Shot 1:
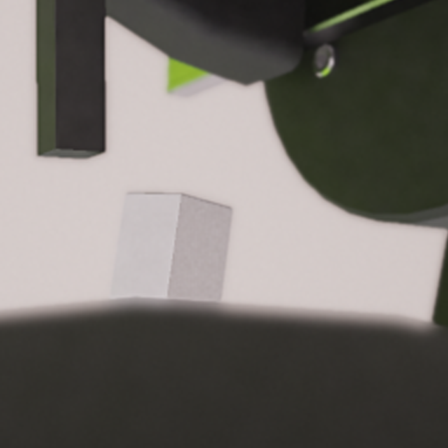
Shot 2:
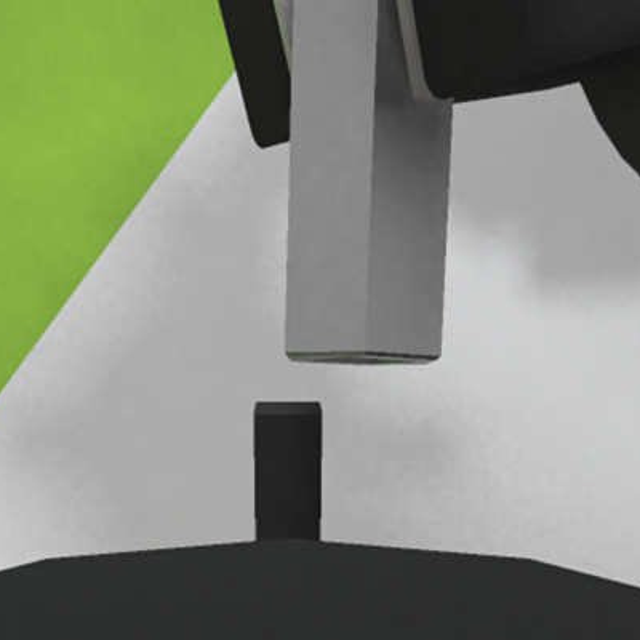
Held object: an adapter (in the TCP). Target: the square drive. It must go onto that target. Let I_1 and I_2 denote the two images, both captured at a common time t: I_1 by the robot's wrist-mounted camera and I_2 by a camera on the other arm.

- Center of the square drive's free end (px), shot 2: [288, 407]
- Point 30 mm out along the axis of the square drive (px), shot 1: [73, 426]
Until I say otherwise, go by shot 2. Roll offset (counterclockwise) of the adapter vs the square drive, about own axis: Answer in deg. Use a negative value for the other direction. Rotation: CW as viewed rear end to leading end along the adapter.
27
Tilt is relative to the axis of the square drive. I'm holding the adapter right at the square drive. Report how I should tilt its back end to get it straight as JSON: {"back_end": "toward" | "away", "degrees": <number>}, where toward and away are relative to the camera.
{"back_end": "toward", "degrees": 11}
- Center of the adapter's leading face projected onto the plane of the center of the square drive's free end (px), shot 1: [176, 152]
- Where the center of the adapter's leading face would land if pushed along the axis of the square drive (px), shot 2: [358, 432]
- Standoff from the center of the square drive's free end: 5.8 mm
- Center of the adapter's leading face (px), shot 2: [360, 361]
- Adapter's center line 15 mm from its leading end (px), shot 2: [367, 166]
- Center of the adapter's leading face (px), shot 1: [177, 205]
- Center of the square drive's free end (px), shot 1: [71, 154]
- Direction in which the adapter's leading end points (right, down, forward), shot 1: [0.15, -0.98, 0.16]
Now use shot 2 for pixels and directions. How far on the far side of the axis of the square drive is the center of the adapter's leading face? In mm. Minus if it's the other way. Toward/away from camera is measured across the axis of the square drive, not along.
-10.0
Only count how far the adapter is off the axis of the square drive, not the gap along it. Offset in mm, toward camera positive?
10.0 mm
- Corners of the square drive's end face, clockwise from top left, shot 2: [256, 401], [320, 401], [322, 414], [253, 414]
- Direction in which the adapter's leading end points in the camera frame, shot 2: [-0.03, 0.99, 0.10]
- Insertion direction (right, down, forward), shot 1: [-0.01, -1.00, 0.05]
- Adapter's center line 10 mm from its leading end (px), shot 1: [165, 294]
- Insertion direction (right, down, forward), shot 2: [0.00, 0.96, 0.29]
